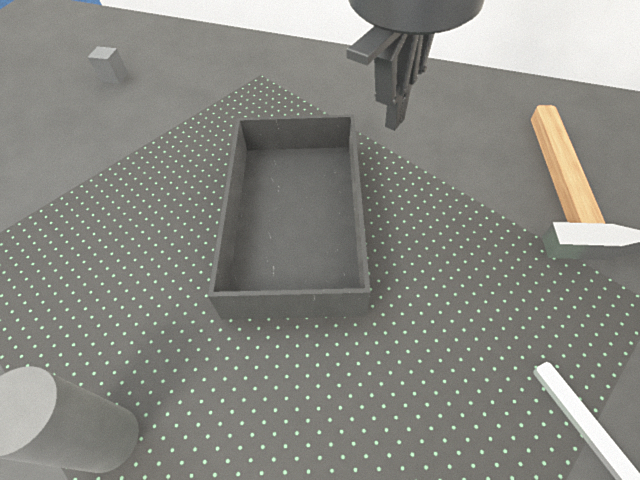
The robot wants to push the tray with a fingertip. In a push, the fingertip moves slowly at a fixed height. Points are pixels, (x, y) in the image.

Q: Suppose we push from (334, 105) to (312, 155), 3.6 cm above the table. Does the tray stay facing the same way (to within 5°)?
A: Yes
